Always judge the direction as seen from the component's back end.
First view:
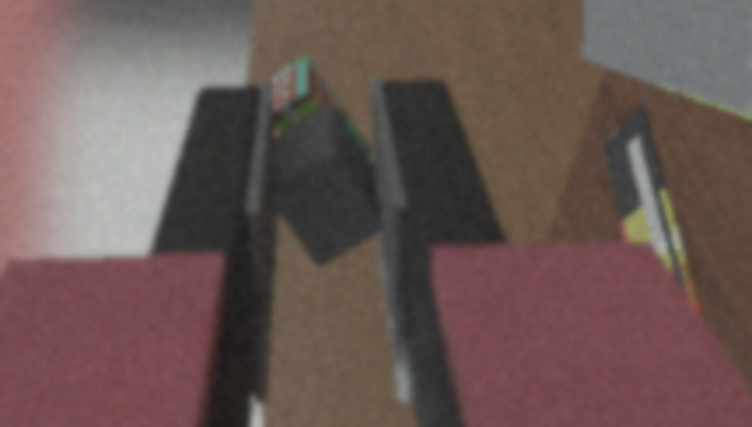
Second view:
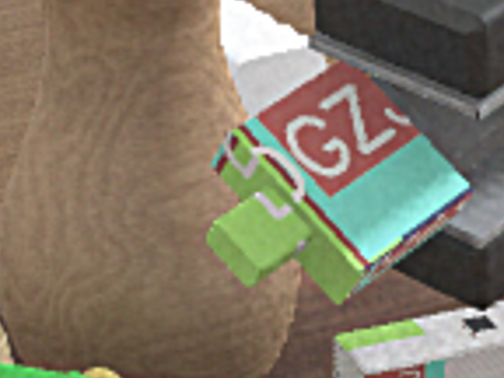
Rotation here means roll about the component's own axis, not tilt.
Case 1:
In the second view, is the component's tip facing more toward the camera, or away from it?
toward
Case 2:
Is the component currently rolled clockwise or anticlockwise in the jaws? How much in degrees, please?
32° anticlockwise
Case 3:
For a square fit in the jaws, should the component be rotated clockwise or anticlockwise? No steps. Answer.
clockwise
